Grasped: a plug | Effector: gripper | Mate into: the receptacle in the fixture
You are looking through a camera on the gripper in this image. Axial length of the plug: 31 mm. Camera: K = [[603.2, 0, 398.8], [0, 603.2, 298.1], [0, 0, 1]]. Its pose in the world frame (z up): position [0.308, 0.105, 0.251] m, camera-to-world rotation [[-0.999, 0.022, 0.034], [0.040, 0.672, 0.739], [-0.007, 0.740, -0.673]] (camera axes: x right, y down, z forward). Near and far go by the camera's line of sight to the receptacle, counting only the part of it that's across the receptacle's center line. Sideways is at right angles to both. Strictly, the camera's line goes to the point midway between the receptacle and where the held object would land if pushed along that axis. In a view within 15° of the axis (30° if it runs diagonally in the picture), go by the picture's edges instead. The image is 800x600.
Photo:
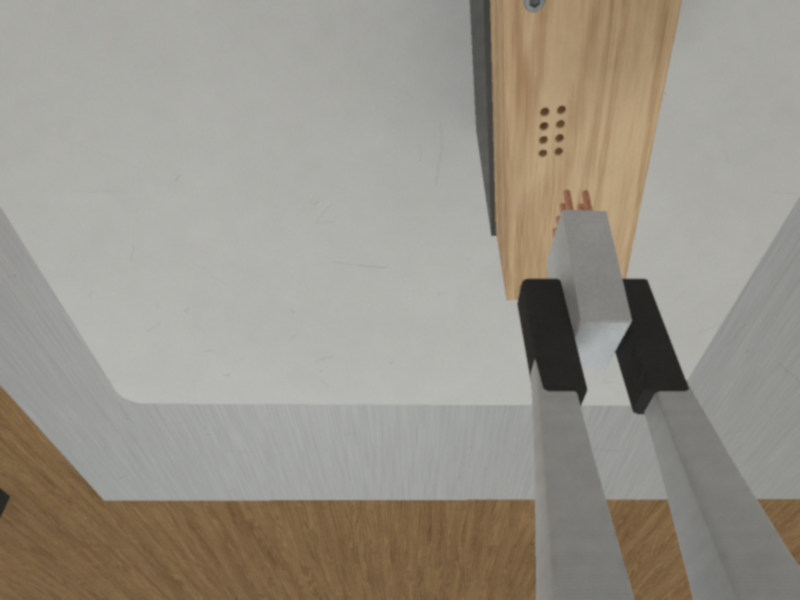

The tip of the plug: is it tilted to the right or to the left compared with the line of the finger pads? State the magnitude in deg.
2° right
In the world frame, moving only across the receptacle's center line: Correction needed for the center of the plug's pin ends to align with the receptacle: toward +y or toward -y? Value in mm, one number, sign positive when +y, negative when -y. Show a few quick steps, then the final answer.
Move to the right ≈ 1.0 mm, along [-0.93, -0.36, 0.00]
Move away from the viewer ≈ -3.1 mm, along [-0.36, 0.93, 0.00]
y: 1.0 × -0.36 + -3.1 × 0.93 = -3.2 mm
So: -3.2
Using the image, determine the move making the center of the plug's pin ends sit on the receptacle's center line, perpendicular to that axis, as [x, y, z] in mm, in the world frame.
[0.2, -3.2, 0.0]
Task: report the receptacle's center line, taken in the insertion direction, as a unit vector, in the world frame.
[0.00, 0.00, -1.00]
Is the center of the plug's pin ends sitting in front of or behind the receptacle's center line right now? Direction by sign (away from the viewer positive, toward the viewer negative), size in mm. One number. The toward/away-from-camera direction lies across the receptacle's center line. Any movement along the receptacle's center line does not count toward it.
+3.1
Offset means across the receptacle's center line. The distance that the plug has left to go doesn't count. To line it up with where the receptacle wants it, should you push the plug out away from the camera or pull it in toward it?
Pull in
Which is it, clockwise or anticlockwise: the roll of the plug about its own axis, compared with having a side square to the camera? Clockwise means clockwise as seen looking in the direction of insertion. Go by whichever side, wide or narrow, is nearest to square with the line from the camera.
Clockwise
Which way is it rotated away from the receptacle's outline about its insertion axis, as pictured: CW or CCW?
CW
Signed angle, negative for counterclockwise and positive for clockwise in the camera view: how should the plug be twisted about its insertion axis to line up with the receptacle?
-8°
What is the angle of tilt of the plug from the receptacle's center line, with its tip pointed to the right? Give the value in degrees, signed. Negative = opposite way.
+4
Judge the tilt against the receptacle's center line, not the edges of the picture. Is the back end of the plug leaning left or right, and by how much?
Left, 4°
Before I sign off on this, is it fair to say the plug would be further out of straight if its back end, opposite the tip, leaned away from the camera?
Yes
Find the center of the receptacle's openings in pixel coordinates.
x=552, y=132
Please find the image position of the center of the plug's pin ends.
x=569, y=212
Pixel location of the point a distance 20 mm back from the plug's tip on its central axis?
x=584, y=292
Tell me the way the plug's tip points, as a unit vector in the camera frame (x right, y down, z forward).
[0.04, -0.80, 0.60]
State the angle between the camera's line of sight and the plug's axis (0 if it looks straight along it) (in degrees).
47
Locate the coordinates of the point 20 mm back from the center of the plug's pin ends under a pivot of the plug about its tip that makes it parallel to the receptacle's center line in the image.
x=590, y=285
